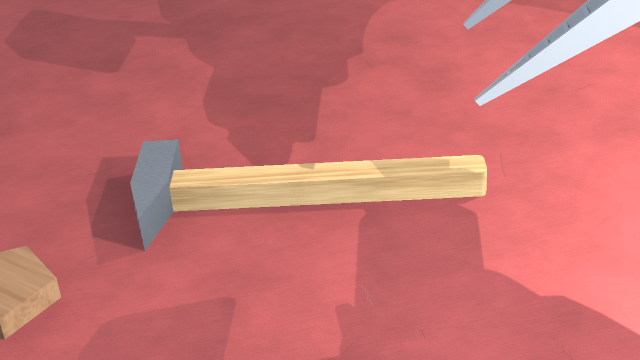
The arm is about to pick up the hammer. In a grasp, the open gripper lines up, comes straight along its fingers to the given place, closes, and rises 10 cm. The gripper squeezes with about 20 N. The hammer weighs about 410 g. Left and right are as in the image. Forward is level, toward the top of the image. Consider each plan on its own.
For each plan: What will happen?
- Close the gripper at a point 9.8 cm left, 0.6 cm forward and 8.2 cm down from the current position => It swings in the fingers, since they grip too far from its center of mass.
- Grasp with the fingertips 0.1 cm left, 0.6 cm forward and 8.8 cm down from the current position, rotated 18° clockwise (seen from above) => It swings in the fingers, since they grip too far from its center of mass.
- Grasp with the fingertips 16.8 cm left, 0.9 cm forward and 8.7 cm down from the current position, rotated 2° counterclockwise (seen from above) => It's held firmly, and lifts cleanly.
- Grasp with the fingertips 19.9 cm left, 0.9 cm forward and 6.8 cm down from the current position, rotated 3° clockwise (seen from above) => The fingers miss it, and close on air.
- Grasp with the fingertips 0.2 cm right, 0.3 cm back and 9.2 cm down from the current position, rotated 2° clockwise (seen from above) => It swings in the fingers, since they grip too far from its center of mass.
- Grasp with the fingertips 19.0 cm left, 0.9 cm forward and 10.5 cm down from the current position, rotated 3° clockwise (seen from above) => A finger hits the table on the way in.
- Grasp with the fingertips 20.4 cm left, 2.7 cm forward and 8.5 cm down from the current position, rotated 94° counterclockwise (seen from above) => It's held firmly, and lifts cleanly.
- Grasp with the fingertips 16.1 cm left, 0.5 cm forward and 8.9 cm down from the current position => It's held firmly, and lifts cleanly.
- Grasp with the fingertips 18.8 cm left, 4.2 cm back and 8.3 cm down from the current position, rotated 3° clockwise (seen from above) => A finger hits the hammer on the way in.
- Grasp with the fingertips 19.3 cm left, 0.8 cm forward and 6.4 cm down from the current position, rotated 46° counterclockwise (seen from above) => The fingers miss it, and close on air.
